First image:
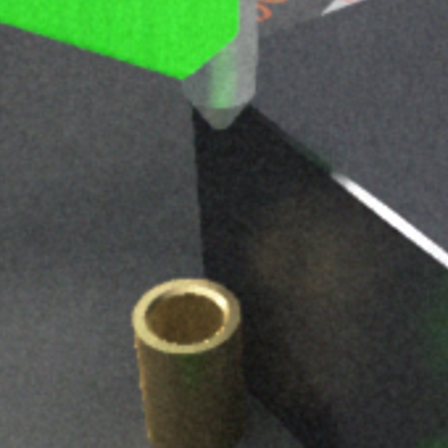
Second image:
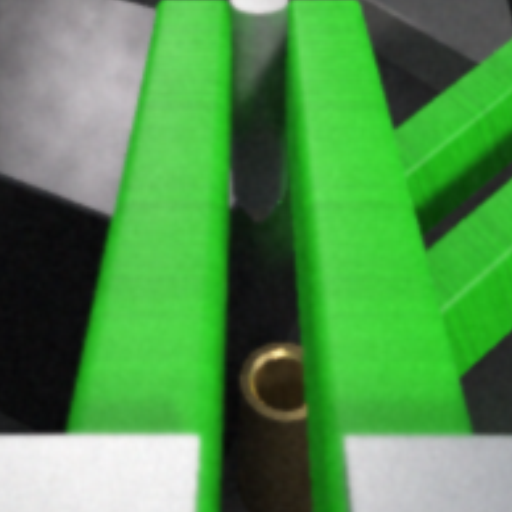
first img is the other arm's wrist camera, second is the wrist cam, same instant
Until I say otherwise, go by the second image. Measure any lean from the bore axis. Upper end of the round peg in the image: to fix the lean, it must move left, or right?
right

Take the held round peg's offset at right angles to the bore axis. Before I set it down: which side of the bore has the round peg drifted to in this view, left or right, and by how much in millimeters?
Left, 5.0 millimeters

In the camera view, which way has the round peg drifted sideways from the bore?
To the left

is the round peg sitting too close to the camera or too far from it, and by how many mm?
too far from the camera, 3.0 mm

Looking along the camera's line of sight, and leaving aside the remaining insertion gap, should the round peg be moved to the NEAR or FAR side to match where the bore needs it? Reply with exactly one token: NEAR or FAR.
NEAR

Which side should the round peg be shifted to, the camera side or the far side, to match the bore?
The camera side, 3.0 mm.
